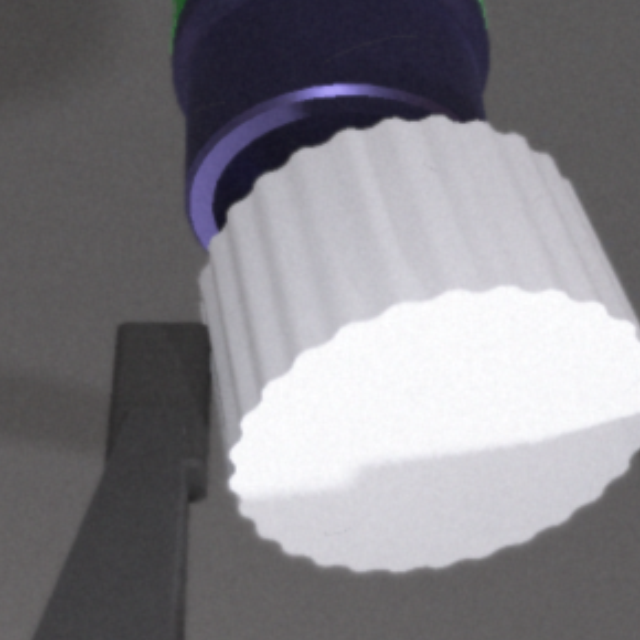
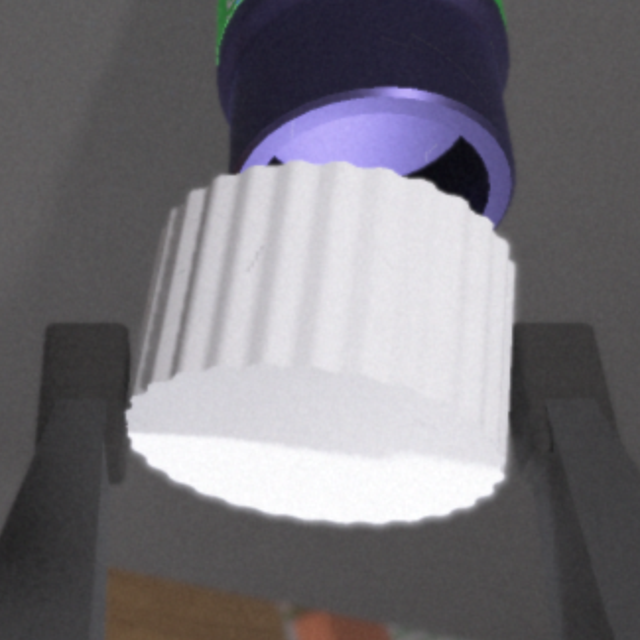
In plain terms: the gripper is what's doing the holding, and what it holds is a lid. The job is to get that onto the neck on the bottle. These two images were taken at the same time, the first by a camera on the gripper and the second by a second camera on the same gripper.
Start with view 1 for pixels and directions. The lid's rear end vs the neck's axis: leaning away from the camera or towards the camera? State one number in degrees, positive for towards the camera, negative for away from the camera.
7

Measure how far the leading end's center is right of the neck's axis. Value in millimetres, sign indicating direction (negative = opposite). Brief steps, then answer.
Leading end at [392, 276], neck at [340, 206]
Gap along the axis ≈ 10.4 mm
Pushed straight on, it lands at [384, 202]
Its miss has a component of 45.0 px right
Scale that way ≈ 9.18 px/mm
Offset = 45.0 / 9.18 = 4.9 mm
So: 4.9

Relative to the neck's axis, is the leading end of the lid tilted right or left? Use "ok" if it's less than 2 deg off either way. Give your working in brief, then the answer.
Leading end at [392, 276]
20 mm back along its center line: [438, 421]
If it were straight, that would be at [408, 439]
The difference has a component of 31.2 px right
At about 10.62 px/mm, that's 31.2 / 10.62 = 2.9 mm
Its rear end leans asin(2.9 / 20) = 8° that way, so its leading end points left
So: left

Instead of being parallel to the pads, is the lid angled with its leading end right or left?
left

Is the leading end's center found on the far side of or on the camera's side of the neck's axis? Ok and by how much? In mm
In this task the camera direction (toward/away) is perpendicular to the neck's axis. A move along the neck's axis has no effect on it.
0.1 mm to the camera's side
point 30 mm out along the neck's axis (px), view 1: [356, 441]
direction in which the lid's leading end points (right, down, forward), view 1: [-0.16, -0.73, 0.66]
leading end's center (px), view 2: [332, 270]
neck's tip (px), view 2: [370, 201]
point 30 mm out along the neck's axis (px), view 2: [386, 412]
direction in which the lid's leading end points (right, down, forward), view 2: [0.16, -0.88, 0.44]
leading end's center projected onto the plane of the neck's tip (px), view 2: [329, 203]
